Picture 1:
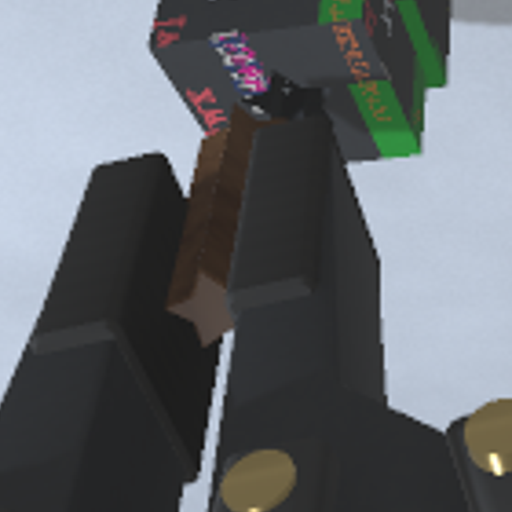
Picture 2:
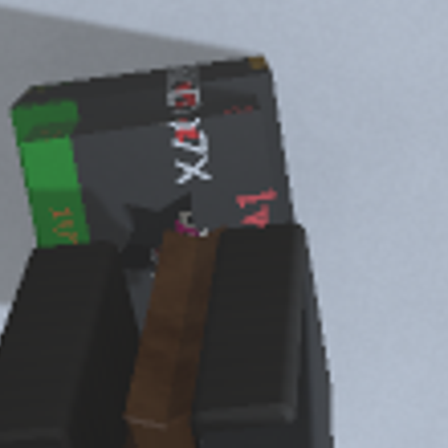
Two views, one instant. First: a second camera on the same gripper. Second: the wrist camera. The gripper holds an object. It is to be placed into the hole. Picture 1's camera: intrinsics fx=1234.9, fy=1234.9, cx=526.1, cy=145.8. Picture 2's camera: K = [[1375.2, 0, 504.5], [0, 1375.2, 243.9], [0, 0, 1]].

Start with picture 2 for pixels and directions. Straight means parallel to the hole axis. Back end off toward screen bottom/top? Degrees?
Toward screen bottom, 19.3°
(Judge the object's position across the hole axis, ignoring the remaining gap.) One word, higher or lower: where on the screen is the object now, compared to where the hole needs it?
lower
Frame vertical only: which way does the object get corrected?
Toward the top
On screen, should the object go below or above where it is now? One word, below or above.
above
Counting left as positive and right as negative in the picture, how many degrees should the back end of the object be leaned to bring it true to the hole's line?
-6.6°
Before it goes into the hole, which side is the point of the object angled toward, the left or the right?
It's angled toward the right.
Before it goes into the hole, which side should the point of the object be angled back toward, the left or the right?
It should be angled back toward the left.
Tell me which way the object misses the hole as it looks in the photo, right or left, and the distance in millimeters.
Right, 4 millimeters
